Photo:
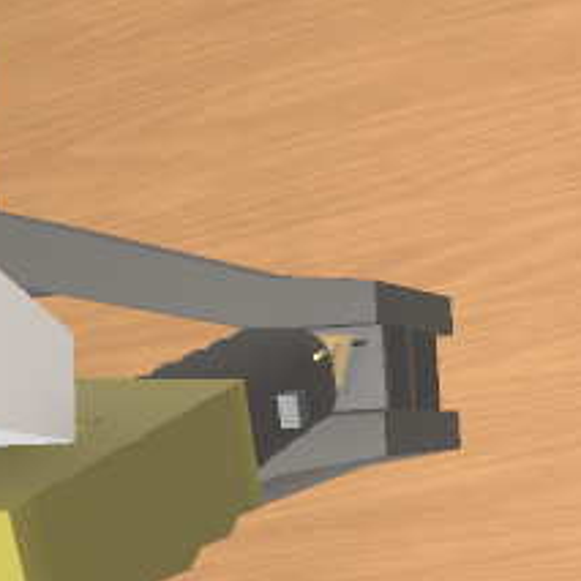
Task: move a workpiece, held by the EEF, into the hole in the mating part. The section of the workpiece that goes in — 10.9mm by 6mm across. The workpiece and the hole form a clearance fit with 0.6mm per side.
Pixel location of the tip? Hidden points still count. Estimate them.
[309, 359]
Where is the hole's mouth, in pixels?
[322, 369]
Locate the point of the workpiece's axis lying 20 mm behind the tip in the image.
[226, 408]
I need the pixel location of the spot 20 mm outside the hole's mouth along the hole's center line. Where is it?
[248, 362]
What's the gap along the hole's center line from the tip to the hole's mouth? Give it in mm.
21.2 mm
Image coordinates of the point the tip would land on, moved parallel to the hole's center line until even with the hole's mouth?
[378, 367]
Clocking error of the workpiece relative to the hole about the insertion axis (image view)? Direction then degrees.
CW 4 deg
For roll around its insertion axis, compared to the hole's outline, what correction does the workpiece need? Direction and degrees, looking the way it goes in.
Counterclockwise 4°
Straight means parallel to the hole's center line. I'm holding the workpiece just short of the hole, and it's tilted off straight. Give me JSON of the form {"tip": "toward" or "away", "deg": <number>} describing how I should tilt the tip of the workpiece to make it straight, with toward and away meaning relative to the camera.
{"tip": "toward", "deg": 3}
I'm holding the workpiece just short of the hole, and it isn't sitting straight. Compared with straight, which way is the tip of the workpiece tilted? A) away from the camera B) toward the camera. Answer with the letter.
A
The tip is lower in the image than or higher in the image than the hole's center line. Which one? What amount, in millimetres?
higher, 1.1 mm
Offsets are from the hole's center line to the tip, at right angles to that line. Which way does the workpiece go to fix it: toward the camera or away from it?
Away from the camera, 7.5 mm.
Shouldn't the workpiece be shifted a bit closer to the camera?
No
